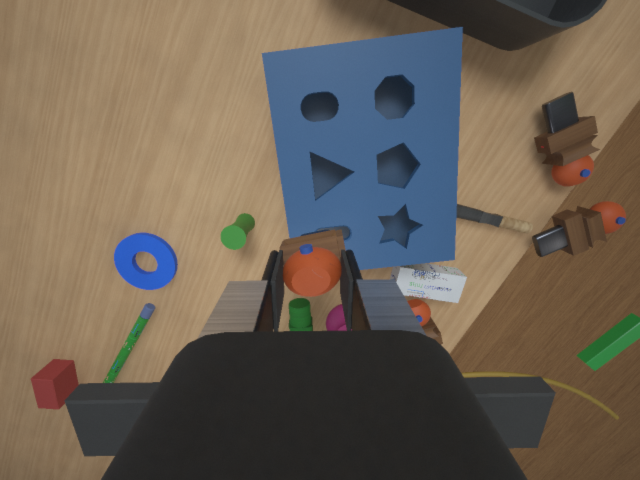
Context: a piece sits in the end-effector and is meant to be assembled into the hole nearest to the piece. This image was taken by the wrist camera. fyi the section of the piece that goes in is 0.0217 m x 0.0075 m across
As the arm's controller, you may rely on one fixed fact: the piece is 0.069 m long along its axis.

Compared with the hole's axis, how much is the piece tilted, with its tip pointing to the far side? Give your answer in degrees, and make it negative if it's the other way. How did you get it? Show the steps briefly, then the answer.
Tip at [315, 236]
50 mm back along its center line: [312, 265]
If it were straight, that would be at [315, 267]
The difference has a component of 2.2 px to the near side
At about 1.83 px/mm, that's 2.2 / 1.83 = 1.2 mm
Its tail end leans asin(1.2 / 50) = 1° that way, so its tip points to the far side
Answer: 1
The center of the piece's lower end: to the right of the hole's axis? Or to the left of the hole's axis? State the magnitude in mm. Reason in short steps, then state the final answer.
Tip at [315, 236], hole at [332, 235]
Gap along the axis ≈ 12.7 mm
Pushed straight in, it lands at [315, 231]
Its miss has a component of 16.6 px left
Scale that way ≈ 1.44 px/mm
Offset = 16.6 / 1.44 = 11.5 mm
Answer: 11.5 mm left
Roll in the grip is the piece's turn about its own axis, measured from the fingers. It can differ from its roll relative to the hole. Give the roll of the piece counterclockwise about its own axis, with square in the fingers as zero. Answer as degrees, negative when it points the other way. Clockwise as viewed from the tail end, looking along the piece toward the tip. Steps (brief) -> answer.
Across its tip, its midline runs from [300, 239] to [331, 233]
Square in the fingers, that would run from [300, 236] to [331, 236]
So it's rolled about 12° counterclockwise
Answer: 12
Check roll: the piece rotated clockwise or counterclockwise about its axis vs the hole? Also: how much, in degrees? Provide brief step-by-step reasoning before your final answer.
Across its tip, its midline runs from [300, 239] to [331, 233]
Matched to the hole, that would run from [300, 238] to [331, 235]
So it's rolled about 6° counterclockwise
Answer: 6° counterclockwise
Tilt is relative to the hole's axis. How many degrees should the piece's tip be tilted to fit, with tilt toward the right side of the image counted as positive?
-2°
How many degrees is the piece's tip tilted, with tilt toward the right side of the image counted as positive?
2°
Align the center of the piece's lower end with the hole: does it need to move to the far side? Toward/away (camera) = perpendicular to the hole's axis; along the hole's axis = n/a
yes
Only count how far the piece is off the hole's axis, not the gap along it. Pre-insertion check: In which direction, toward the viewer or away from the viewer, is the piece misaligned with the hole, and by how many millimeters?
Toward the viewer, 3.9 mm
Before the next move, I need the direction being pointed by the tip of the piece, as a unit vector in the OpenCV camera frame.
[0.03, -0.31, 0.95]
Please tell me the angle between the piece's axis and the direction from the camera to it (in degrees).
17
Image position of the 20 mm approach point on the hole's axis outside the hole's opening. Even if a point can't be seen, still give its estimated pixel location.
[334, 244]
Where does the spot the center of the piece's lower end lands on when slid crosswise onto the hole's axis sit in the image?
[333, 240]
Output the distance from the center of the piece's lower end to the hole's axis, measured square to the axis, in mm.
12.2
